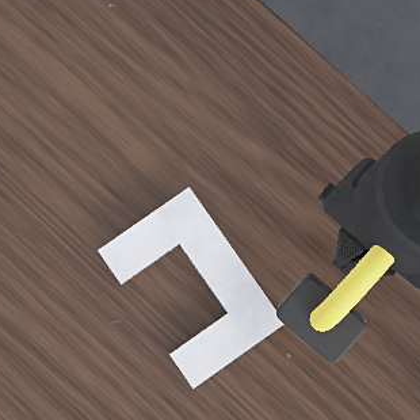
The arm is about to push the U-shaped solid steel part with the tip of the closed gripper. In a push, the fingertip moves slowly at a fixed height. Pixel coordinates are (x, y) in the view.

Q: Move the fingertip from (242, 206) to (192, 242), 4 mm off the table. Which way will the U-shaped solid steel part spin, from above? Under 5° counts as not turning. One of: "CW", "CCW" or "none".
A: CCW
